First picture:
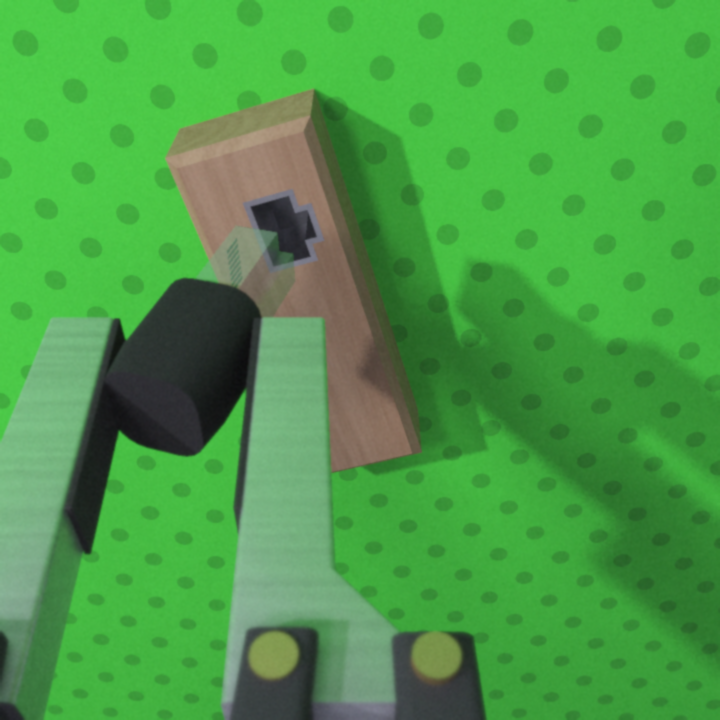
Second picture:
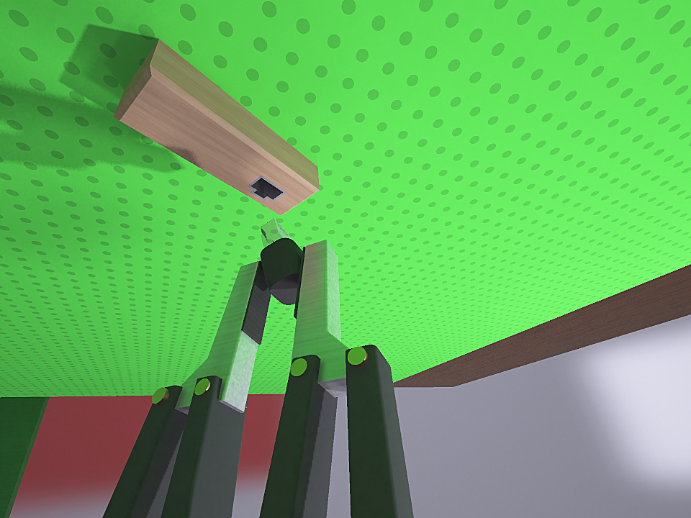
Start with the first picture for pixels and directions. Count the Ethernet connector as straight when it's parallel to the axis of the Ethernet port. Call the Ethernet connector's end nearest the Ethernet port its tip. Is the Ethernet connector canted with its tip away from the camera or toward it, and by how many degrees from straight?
Tip toward the camera, 13°
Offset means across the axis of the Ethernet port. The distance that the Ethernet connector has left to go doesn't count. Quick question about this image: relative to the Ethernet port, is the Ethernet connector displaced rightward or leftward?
It's displaced leftward.
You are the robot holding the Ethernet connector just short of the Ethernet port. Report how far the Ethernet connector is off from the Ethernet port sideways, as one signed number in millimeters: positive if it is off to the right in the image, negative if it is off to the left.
-2 mm
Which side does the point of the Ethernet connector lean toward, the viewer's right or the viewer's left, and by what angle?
The viewer's right, 16°
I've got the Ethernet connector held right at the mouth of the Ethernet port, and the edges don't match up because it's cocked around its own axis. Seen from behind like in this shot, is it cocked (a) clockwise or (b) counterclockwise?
a
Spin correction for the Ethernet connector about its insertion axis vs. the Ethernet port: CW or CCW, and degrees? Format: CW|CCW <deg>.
CCW 17
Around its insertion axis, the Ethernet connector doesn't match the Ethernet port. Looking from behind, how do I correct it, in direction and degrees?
Counter-clockwise by 17°
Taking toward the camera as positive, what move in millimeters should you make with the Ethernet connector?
-4 mm
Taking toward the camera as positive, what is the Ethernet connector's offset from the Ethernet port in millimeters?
4 mm
